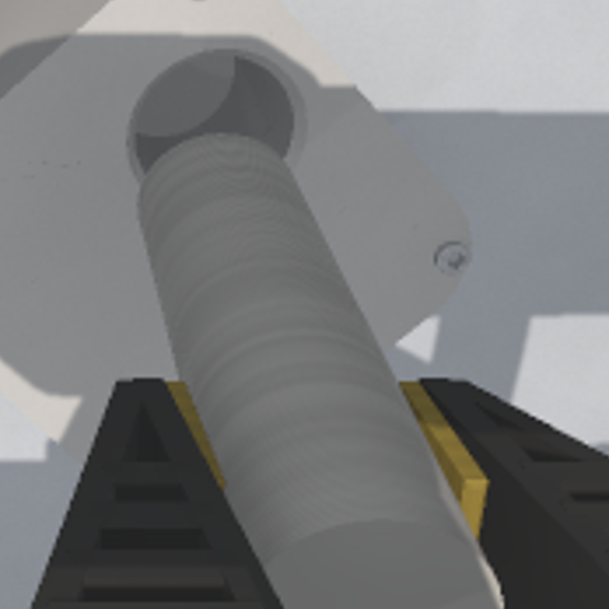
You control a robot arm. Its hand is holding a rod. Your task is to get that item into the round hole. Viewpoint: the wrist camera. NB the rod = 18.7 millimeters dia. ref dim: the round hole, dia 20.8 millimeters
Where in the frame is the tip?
x=217, y=204
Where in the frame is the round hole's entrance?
x=217, y=135
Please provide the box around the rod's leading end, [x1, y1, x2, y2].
[137, 133, 298, 271]
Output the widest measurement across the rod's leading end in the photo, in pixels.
161 px
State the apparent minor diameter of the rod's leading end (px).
136 px
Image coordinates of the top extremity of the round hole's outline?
x=223, y=58
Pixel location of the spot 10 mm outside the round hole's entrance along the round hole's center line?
x=243, y=167
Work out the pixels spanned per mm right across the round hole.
7.7
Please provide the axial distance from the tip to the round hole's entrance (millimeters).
13.1 mm
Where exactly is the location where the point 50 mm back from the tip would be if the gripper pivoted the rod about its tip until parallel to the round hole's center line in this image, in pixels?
x=410, y=475
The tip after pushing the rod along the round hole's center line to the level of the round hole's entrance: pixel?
x=185, y=159
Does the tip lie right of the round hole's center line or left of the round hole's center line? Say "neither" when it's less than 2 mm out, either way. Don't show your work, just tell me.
left
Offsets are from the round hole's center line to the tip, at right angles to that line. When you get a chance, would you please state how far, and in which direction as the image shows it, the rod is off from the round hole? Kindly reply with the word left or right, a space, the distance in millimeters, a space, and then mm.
left 3.9 mm
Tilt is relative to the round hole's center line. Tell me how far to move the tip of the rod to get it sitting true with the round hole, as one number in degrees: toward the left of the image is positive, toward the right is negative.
7°
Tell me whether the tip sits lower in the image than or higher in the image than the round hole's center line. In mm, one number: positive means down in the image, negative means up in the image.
3.3
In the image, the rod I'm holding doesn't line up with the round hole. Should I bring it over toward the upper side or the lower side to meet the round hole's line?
upper
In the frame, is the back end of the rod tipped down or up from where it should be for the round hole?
down
